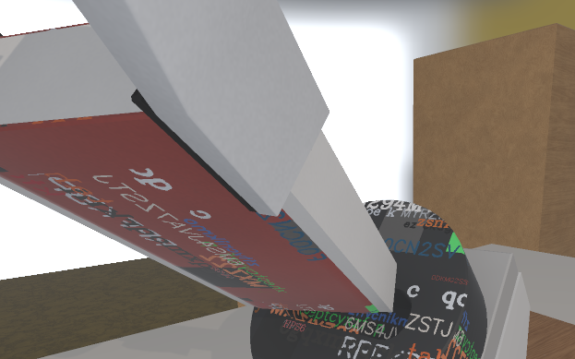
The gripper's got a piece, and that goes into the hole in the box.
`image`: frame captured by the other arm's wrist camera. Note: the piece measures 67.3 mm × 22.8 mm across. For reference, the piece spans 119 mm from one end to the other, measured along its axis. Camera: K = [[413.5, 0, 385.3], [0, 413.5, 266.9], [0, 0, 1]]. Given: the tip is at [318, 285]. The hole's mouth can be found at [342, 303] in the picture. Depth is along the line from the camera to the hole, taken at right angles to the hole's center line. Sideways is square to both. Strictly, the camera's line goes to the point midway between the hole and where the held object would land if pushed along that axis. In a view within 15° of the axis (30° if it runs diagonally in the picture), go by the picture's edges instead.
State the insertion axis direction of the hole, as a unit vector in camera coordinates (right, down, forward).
[0.38, 0.52, 0.77]
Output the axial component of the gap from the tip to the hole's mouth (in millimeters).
16.0 mm
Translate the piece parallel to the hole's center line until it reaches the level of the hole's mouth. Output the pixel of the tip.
[336, 302]
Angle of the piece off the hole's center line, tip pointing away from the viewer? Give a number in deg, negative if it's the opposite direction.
16
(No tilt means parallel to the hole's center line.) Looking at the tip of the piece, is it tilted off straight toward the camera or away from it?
Away
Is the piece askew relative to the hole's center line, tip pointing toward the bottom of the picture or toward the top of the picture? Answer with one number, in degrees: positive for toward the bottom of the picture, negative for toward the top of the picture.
-2
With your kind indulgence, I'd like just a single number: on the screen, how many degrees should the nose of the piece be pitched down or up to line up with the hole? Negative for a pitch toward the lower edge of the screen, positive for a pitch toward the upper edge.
-2°
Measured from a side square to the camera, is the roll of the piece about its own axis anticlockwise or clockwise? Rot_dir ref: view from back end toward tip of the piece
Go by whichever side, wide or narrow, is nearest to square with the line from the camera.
anticlockwise
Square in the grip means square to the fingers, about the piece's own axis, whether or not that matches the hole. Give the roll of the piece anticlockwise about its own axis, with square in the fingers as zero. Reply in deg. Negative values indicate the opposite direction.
13
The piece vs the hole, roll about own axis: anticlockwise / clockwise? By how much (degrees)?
anticlockwise, 13°
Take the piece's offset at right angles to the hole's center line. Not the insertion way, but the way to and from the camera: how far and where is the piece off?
3.3 mm too far from the camera
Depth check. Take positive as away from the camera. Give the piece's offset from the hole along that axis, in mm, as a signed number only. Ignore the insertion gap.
+3.3
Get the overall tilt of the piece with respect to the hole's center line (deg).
16°
